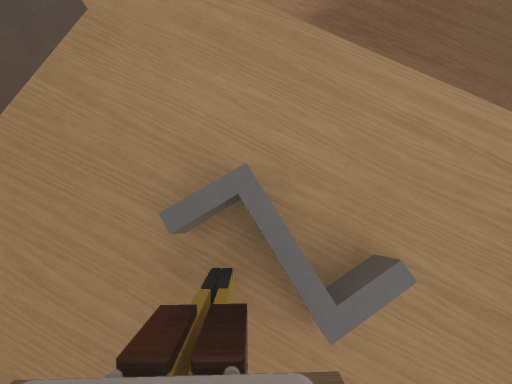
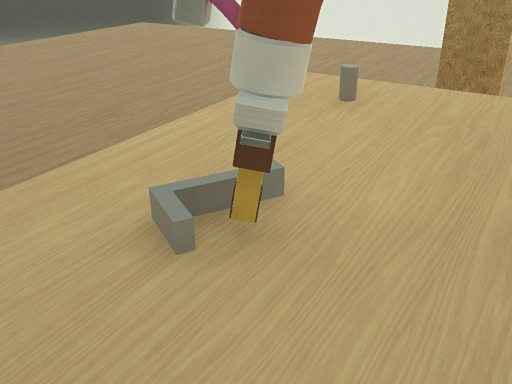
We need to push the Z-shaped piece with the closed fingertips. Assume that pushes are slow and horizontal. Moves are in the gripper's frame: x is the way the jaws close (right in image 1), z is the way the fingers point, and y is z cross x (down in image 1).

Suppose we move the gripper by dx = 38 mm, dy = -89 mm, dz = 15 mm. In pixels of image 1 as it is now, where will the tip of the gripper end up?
(269, 168)

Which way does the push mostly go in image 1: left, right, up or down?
up

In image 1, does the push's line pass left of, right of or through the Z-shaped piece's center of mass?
Left of it

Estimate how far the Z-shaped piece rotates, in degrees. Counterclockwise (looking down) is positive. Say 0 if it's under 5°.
-25

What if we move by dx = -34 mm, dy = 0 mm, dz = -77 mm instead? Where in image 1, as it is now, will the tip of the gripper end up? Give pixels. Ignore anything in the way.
(96, 380)

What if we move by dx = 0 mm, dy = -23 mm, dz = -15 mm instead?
(218, 259)

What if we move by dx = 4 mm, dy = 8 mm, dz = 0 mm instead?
(227, 294)

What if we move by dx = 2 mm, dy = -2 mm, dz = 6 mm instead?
(225, 277)

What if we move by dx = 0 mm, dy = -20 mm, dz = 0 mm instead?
(221, 257)
